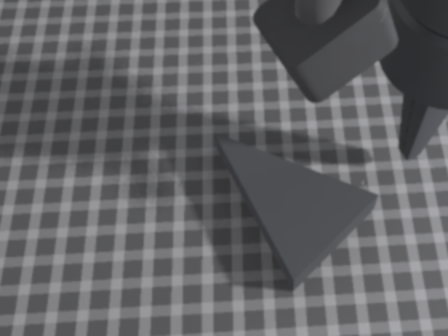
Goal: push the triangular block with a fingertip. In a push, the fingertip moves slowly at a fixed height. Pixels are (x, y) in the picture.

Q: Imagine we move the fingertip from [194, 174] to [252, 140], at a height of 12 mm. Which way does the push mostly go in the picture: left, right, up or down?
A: right

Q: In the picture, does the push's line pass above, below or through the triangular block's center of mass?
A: Above it

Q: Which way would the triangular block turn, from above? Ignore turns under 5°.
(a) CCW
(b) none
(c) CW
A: c
